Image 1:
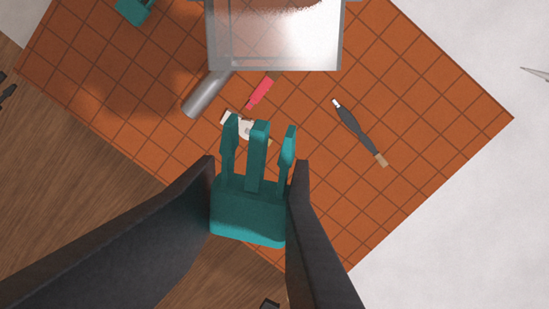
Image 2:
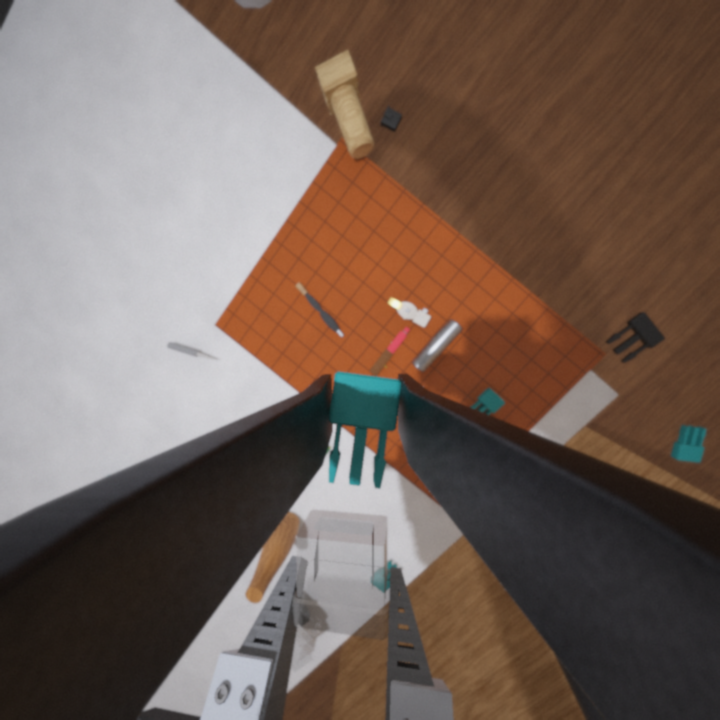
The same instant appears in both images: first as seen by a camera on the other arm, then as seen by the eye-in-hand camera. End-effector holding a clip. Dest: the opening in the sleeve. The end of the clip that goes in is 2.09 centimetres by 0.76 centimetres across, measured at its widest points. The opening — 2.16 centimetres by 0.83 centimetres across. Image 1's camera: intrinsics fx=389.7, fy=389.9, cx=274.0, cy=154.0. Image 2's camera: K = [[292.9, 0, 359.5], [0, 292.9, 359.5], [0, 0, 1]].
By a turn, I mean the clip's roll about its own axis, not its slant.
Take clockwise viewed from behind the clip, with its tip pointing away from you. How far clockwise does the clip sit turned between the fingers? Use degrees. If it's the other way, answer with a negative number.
-4
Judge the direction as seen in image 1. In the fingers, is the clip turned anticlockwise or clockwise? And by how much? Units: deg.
clockwise, 4°
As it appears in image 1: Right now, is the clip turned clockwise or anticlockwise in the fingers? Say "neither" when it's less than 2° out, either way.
clockwise
